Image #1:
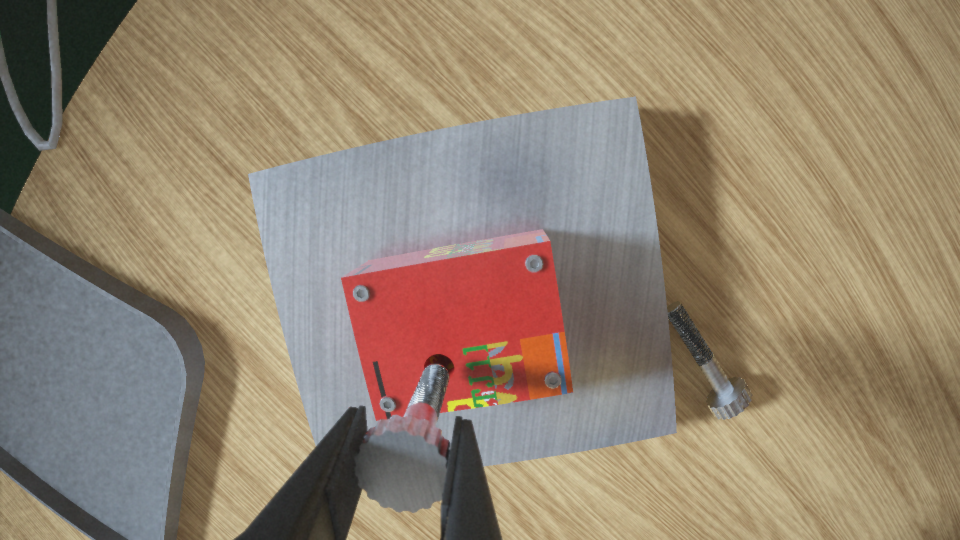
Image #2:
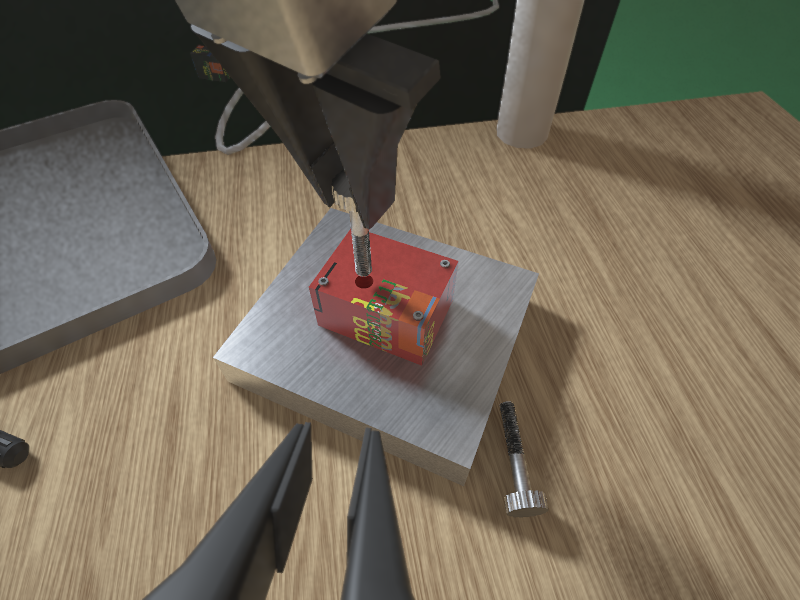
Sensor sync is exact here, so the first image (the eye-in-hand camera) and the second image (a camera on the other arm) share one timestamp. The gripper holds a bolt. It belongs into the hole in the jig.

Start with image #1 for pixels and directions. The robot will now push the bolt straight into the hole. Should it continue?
Yes. It's lined up and straight, so push it straight in.
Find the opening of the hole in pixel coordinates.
(439, 368)
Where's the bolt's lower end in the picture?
(436, 376)
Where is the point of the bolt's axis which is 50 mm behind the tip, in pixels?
(404, 464)
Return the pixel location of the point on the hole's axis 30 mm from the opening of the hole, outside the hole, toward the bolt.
(424, 410)
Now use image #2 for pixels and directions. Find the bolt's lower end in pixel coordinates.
(363, 271)
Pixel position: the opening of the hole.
(364, 281)
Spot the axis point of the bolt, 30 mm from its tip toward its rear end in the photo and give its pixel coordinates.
(359, 225)
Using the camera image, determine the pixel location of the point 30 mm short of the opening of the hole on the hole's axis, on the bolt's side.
(360, 238)
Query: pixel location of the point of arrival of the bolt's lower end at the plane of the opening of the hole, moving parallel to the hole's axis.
(364, 280)
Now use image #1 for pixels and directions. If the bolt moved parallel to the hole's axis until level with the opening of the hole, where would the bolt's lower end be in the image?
(439, 367)
